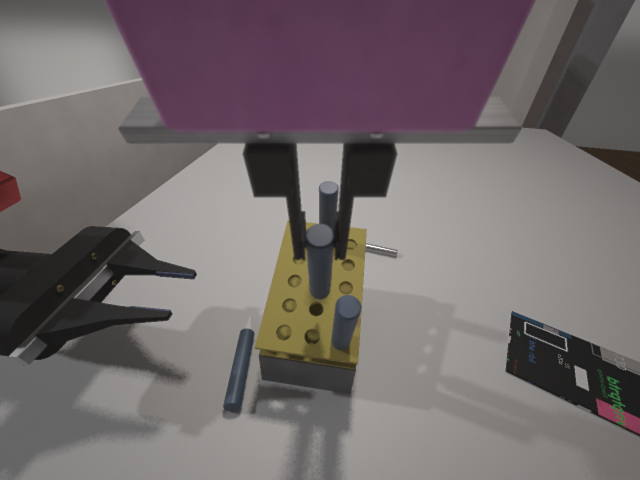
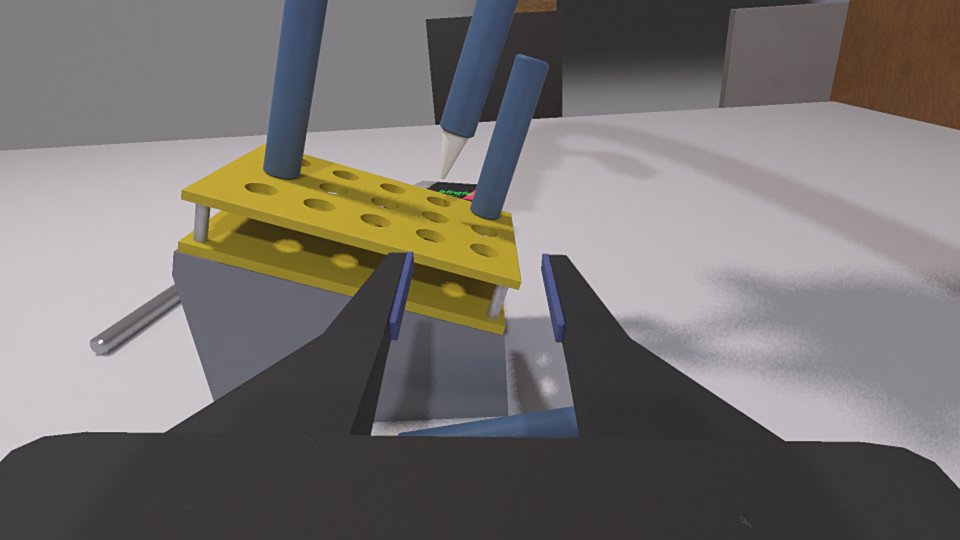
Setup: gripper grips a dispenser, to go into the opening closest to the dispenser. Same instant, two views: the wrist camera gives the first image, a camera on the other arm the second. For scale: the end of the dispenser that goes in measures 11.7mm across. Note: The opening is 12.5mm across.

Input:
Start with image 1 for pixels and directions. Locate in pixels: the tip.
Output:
(320, 299)

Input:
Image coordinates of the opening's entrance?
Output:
(316, 309)

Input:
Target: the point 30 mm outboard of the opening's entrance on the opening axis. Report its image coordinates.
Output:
(315, 294)

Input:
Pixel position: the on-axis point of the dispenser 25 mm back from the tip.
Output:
(320, 287)

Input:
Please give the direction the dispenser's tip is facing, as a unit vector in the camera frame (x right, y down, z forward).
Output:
[0.00, 0.52, 0.85]

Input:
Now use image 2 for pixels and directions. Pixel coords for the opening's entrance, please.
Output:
(435, 217)

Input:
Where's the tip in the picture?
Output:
(442, 178)

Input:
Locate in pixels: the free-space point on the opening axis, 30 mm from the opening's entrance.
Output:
(453, 152)

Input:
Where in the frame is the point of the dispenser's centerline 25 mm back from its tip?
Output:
(459, 123)

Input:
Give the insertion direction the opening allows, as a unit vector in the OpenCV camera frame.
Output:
[-0.28, 0.87, 0.40]

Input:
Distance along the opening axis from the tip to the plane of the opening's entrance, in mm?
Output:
17.0 mm

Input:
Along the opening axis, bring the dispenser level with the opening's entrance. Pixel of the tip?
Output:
(432, 214)

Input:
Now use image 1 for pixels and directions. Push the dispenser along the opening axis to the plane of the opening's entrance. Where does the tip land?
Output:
(320, 307)

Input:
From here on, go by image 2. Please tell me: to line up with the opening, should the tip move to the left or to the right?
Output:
Right

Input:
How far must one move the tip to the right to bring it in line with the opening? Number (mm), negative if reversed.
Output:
1.7

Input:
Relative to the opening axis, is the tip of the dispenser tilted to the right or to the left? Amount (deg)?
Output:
2° left

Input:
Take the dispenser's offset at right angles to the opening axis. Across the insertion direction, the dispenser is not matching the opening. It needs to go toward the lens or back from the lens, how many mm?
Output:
Toward the lens, 2.9 mm.

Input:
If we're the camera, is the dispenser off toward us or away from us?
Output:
away from us
